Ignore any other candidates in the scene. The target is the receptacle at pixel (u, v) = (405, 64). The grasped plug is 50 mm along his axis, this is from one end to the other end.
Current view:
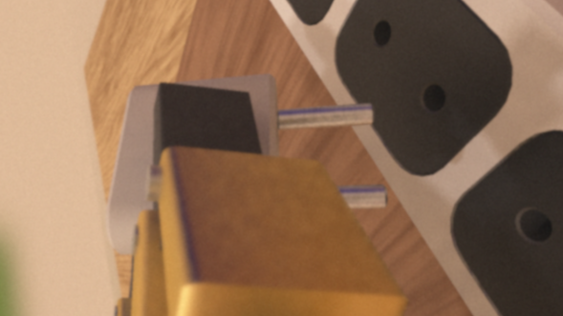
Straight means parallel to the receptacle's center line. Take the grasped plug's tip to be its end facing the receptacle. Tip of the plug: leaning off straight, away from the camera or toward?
Toward
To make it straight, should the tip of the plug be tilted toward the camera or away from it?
The tip should be tilted 32.7° away from the camera.
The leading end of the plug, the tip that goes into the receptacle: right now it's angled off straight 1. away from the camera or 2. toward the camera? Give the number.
2
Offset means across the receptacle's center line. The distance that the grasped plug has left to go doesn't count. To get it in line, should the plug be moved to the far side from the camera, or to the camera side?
To the far side from the camera, 4 mm.
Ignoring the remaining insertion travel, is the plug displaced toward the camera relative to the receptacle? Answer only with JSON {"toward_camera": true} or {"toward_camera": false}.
{"toward_camera": true}
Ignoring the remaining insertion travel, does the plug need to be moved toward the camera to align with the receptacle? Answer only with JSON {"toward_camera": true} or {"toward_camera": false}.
{"toward_camera": false}
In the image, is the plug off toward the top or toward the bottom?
Bottom
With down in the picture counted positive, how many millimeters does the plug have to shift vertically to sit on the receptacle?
-16 mm
